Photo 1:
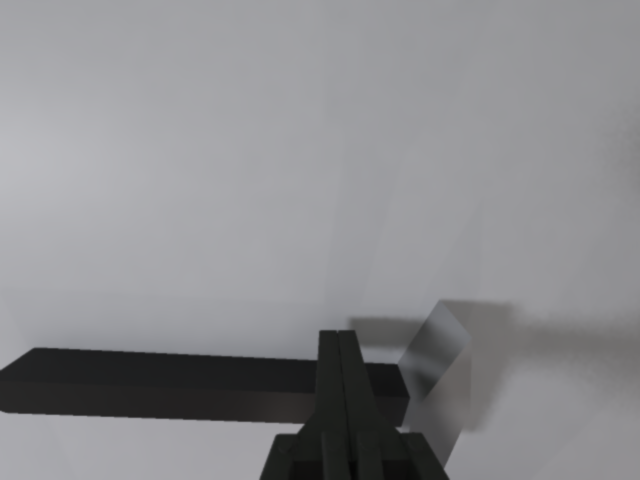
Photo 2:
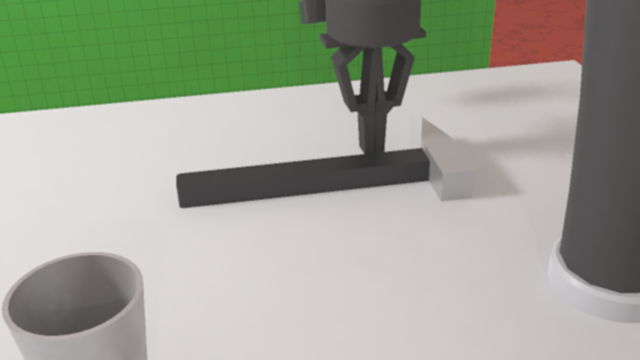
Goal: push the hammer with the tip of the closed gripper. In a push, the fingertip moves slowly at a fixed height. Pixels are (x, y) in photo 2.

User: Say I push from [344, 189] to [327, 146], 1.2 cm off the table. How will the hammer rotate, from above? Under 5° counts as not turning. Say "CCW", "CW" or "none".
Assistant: CW
